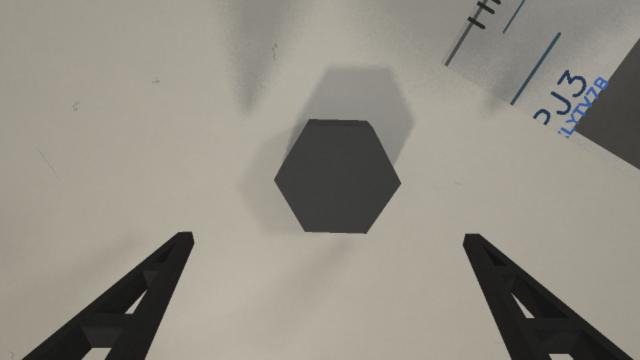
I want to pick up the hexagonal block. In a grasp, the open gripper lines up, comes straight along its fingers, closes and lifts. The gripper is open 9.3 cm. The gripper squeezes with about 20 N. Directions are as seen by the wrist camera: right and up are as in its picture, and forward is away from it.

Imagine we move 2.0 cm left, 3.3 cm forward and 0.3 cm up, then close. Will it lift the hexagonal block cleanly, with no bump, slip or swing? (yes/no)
no

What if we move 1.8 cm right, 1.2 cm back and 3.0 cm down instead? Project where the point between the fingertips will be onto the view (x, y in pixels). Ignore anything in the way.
(385, 340)

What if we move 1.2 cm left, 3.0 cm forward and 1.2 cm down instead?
(297, 254)

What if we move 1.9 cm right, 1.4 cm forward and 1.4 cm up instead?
(377, 194)

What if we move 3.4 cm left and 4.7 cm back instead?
(174, 273)

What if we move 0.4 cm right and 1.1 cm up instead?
(338, 207)
